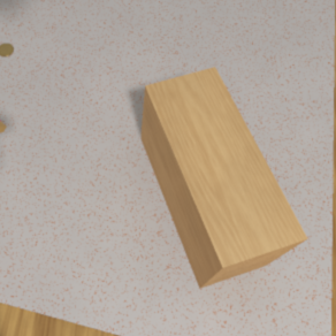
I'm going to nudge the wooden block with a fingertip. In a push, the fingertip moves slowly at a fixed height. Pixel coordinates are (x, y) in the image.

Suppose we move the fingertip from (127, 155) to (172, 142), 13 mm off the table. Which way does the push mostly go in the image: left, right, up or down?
right

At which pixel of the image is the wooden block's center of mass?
(207, 178)

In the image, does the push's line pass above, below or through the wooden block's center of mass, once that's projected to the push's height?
Above it

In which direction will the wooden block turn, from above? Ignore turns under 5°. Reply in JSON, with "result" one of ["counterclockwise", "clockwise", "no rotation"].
{"result": "clockwise"}
